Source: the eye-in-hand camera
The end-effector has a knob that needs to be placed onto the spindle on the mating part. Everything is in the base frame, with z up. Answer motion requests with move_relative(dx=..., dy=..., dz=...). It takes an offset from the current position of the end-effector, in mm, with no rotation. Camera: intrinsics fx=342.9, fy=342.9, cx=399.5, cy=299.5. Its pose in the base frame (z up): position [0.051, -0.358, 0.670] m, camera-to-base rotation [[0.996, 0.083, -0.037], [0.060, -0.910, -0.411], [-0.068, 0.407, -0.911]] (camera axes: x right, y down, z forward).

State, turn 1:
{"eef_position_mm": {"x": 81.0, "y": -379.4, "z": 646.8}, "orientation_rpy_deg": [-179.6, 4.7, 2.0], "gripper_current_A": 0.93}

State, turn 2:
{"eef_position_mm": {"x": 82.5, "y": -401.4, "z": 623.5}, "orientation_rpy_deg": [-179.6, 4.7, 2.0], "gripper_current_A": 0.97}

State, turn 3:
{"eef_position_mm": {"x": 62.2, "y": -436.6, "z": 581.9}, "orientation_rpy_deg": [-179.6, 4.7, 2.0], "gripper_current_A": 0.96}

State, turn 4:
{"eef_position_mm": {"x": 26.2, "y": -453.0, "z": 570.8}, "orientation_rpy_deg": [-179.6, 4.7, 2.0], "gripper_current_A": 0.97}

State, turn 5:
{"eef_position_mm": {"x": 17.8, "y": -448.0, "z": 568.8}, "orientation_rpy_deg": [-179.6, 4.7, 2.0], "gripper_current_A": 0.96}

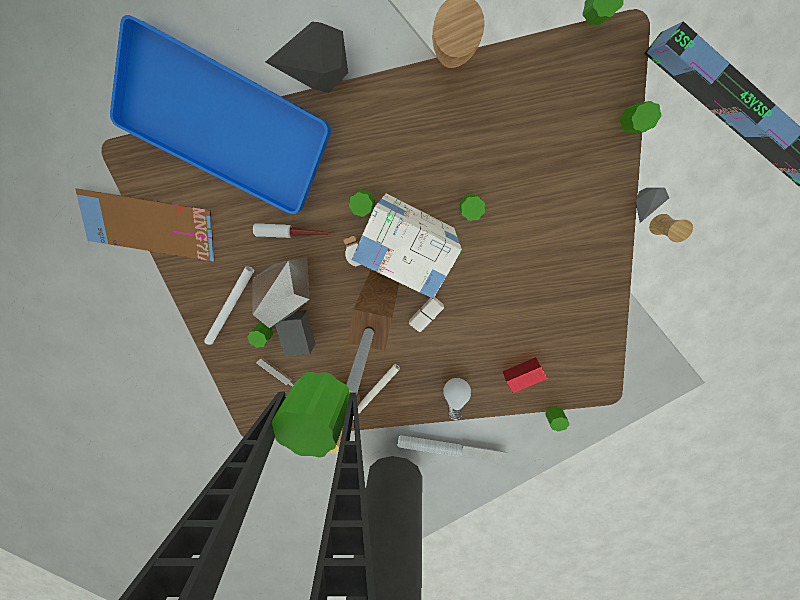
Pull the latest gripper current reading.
0.96 A
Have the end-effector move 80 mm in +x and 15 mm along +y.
move_relative(dx=80.0, dy=15.0, dz=0.0)
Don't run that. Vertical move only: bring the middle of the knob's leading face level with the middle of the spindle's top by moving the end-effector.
move_relative(dx=0.0, dy=0.0, dz=-25.6)
